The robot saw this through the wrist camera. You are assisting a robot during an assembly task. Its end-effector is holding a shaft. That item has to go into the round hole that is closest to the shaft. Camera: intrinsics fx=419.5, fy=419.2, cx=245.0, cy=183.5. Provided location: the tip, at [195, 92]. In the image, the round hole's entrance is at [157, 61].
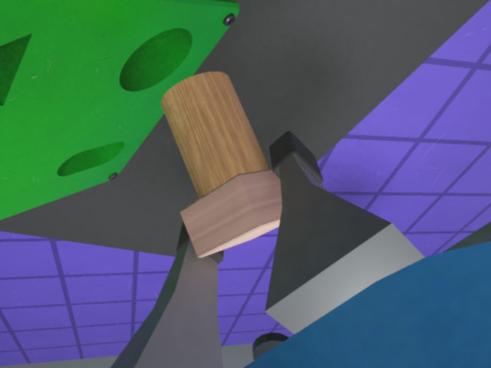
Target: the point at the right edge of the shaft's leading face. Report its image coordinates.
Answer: [229, 77]
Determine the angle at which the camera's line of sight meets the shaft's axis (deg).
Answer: 66 degrees
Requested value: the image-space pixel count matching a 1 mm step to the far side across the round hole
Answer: 1.5
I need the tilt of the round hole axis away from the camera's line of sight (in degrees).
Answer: 64 degrees
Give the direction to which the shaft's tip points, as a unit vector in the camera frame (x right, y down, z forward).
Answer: [-0.39, -0.90, 0.17]
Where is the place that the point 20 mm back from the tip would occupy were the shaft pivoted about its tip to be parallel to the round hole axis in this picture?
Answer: [236, 143]
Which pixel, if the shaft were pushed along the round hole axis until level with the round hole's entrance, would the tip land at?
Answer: [160, 48]
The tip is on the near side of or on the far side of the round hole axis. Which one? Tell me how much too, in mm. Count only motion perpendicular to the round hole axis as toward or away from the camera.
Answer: near side, 5.2 mm
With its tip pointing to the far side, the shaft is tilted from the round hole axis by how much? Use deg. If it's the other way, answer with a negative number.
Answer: +4
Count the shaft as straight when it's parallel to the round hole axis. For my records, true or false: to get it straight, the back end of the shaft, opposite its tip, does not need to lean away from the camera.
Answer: False
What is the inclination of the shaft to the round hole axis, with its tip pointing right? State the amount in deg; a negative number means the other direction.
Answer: +14
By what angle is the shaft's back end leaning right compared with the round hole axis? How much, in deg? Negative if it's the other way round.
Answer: -14
